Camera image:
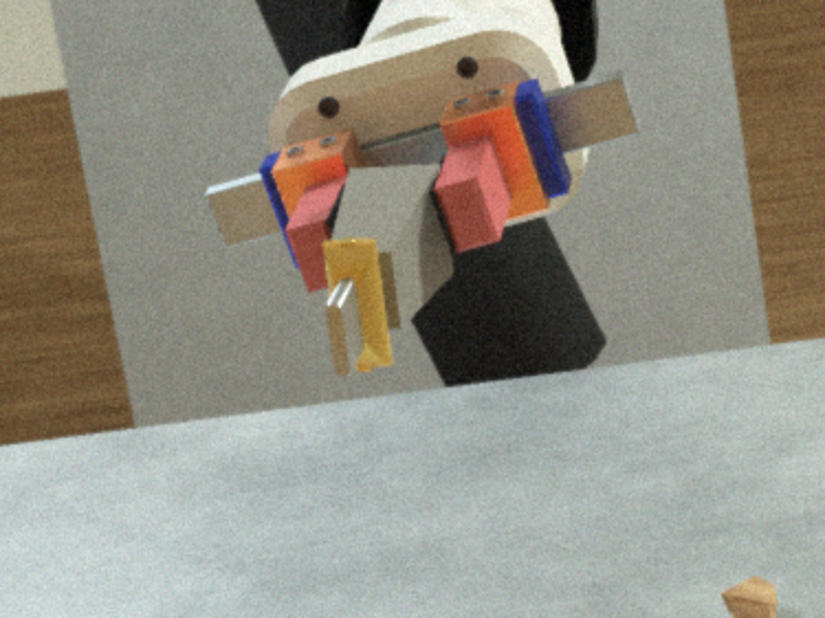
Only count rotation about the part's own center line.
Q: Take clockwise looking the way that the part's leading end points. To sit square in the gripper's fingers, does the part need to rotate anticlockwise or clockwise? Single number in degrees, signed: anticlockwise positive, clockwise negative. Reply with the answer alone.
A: -12
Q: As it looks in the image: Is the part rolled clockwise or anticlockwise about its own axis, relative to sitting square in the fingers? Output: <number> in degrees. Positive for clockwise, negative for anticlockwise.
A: 12
